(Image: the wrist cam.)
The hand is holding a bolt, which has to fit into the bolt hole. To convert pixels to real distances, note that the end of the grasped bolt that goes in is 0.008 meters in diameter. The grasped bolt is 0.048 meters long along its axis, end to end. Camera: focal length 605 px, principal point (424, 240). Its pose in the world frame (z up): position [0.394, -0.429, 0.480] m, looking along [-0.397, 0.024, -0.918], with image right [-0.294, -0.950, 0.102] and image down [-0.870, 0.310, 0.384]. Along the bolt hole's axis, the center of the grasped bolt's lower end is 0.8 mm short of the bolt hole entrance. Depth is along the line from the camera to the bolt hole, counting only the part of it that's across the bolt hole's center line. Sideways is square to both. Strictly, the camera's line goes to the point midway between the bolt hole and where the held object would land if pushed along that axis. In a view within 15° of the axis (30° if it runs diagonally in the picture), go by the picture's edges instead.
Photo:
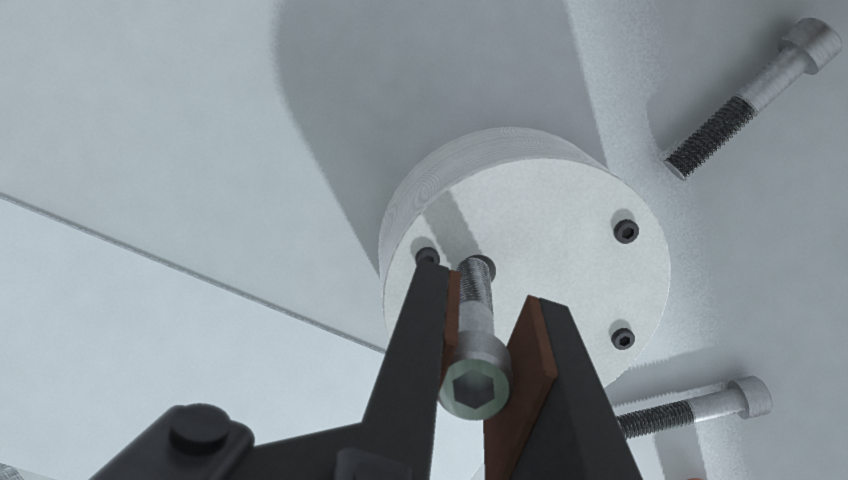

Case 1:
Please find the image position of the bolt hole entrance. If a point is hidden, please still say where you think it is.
(476, 272)

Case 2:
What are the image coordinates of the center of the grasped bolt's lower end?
(472, 273)

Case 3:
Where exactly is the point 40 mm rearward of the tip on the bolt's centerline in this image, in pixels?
(473, 362)

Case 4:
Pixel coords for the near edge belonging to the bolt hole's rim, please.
(470, 256)

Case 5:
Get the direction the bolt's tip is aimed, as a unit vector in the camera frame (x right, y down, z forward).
[0.07, -0.32, 0.94]

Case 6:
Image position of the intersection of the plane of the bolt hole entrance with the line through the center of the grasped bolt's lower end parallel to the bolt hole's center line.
(471, 271)

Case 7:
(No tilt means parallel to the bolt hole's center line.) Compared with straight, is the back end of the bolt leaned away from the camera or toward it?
Toward the camera

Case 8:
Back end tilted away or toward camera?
toward

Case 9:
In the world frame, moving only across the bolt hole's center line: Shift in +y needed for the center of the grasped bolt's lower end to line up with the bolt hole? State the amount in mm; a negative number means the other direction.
-1

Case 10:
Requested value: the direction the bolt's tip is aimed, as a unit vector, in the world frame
[-0.12, -0.15, -0.98]

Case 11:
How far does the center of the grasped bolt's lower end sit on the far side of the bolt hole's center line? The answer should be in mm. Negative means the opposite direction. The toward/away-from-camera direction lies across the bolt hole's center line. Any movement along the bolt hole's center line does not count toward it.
-1

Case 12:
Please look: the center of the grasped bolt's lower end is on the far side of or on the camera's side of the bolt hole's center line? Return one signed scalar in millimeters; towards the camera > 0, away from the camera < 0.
1

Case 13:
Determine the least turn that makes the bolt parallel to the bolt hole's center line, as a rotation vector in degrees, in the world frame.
[8, -7, 0]

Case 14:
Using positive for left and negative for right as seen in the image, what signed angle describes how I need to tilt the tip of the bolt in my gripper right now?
7.8°

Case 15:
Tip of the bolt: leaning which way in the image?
Right
